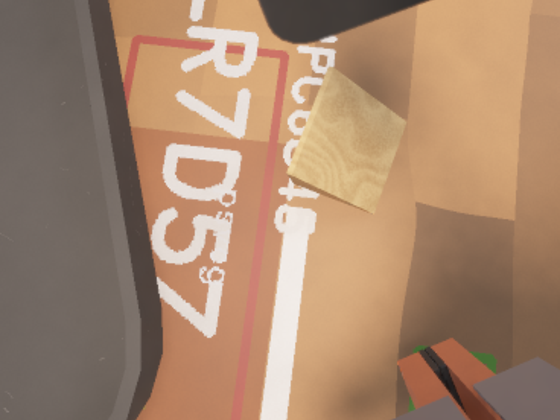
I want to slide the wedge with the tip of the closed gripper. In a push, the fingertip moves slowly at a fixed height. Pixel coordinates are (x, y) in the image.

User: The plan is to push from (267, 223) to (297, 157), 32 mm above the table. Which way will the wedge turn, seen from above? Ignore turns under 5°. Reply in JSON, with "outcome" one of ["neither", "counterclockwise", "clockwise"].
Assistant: {"outcome": "clockwise"}
